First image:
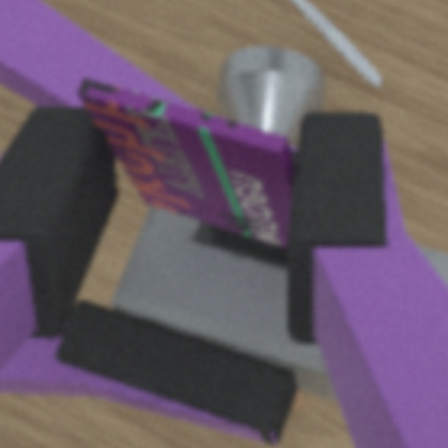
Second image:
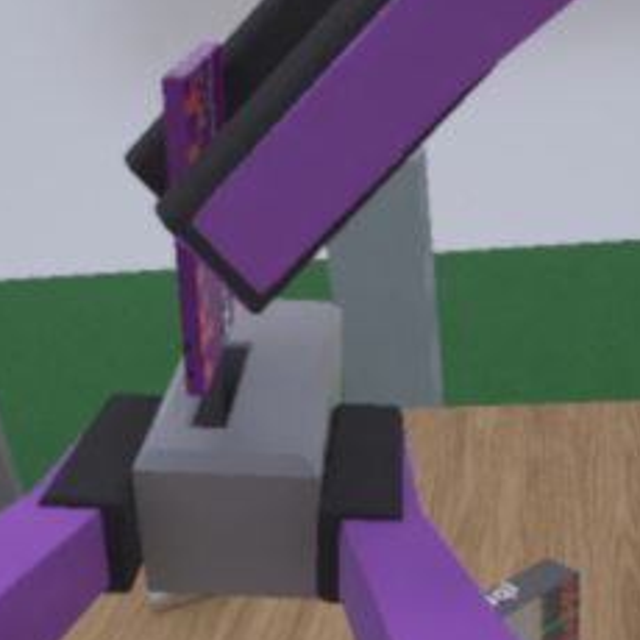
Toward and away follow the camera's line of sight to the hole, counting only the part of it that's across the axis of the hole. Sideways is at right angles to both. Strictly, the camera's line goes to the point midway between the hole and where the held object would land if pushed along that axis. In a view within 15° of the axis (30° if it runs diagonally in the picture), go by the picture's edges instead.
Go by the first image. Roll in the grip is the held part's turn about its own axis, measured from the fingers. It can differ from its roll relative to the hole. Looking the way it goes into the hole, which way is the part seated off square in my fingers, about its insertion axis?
Clockwise
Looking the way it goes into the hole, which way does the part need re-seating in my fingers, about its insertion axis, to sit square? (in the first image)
Counterclockwise
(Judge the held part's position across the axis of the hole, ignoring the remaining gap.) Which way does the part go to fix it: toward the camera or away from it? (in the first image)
Toward the camera, 4 mm.
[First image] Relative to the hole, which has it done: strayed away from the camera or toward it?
away
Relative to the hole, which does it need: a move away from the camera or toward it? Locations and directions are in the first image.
toward
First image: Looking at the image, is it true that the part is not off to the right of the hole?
Yes
